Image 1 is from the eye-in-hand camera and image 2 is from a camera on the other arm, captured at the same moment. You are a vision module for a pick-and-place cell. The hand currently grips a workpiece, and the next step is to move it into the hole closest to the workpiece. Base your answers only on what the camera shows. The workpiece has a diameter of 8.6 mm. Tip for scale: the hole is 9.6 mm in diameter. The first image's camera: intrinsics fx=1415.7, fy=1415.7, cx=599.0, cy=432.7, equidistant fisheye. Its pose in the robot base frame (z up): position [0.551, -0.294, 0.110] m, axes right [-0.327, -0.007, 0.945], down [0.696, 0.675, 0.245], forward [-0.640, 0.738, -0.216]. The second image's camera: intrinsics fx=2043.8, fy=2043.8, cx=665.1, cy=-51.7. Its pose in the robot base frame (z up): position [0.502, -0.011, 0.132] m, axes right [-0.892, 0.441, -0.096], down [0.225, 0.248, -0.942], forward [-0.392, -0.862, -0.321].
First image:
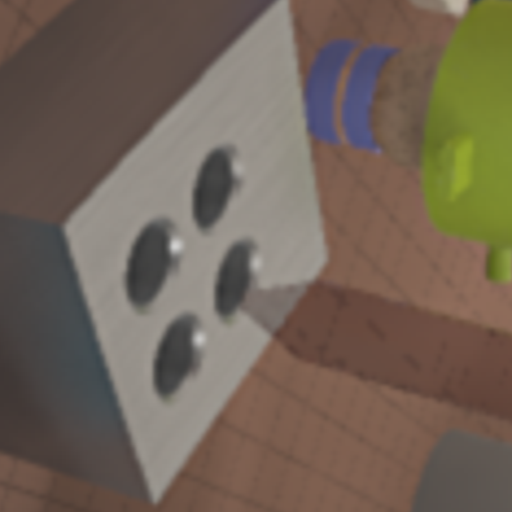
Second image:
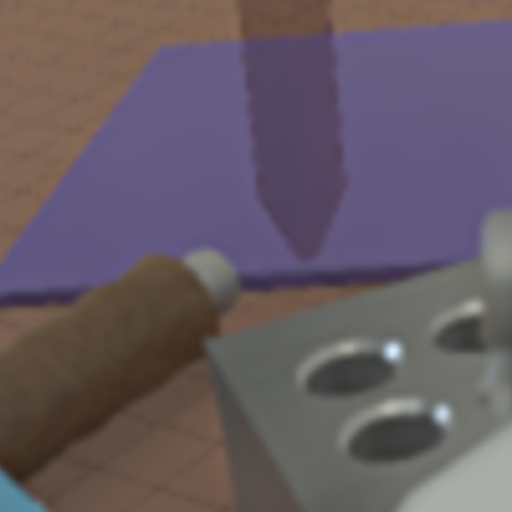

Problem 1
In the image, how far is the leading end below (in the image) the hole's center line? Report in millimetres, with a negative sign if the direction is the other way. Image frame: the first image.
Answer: 1.3

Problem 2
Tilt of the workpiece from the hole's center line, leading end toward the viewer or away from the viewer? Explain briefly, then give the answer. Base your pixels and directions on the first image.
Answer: Leading end at (245, 301)
20 mm back along its center line: (421, 351)
If it were straight, that would be at (417, 343)
The difference has a component of 7.1 px away from the viewer
At about 3.44 px/mm, that's 7.1 / 3.44 = 2.1 mm
Its rear end leans asin(2.1 / 20) = 6° that way, so its leading end points toward the viewer
Answer: Toward
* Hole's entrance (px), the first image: (153, 266)
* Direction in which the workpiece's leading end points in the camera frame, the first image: [-0.95, -0.28, 0.11]
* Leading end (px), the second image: (307, 256)
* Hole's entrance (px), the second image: (350, 368)
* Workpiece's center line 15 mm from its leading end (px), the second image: (295, 123)
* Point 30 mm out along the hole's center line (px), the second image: (305, 100)
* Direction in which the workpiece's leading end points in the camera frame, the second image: [0.01, 0.92, 0.39]
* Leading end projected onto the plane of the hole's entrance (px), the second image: (327, 372)
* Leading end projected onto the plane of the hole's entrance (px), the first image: (142, 275)

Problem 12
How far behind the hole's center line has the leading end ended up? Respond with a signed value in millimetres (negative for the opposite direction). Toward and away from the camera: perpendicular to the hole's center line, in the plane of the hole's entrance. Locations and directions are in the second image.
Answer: 0.0

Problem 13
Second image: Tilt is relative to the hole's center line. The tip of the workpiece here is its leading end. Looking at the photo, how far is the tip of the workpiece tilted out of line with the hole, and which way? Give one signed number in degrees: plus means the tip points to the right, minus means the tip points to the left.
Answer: -4°

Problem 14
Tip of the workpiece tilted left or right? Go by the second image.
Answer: Left
